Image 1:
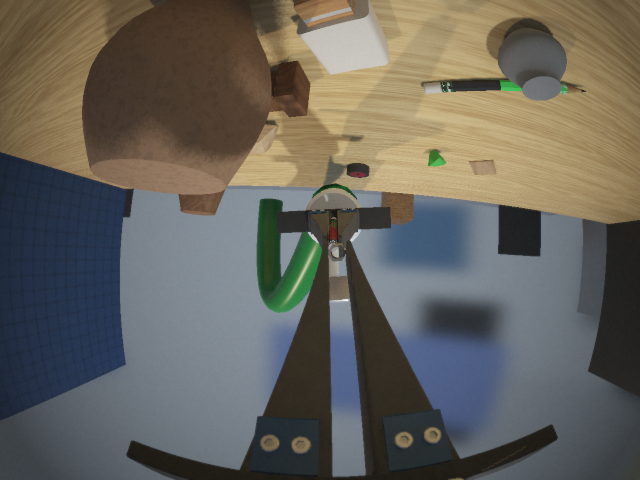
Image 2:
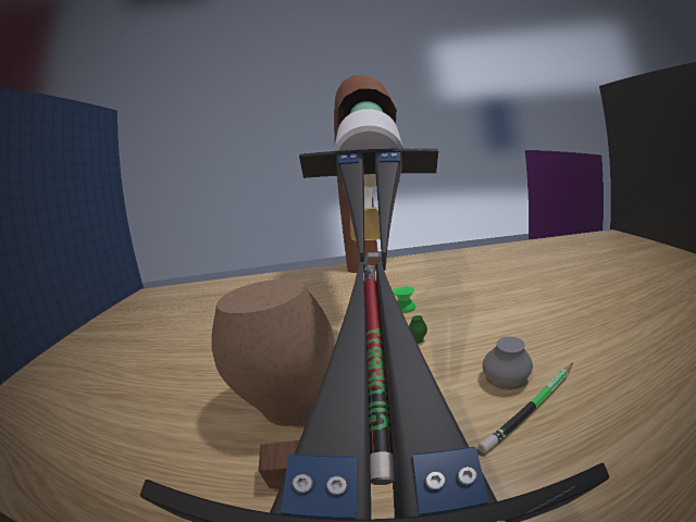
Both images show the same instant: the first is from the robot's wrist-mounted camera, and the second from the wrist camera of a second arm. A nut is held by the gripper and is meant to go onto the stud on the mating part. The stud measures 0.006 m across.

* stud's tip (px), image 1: (332, 247)
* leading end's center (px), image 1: (337, 251)
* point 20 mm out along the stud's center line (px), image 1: (332, 256)
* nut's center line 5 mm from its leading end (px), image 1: (336, 253)
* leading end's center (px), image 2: (373, 264)
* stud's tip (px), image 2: (369, 269)
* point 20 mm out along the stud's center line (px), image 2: (368, 252)
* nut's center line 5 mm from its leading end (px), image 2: (372, 260)
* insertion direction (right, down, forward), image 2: [-0.01, 0.50, -0.86]
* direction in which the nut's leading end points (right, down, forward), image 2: [0.08, 0.42, -0.90]
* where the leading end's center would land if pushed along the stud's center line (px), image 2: (374, 267)
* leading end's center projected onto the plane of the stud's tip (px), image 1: (337, 249)

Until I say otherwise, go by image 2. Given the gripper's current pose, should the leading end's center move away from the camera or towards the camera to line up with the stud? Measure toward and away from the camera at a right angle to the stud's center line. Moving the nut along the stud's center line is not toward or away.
away

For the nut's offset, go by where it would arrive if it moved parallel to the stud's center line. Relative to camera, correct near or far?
Far

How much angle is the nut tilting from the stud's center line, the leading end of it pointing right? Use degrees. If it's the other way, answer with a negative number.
5
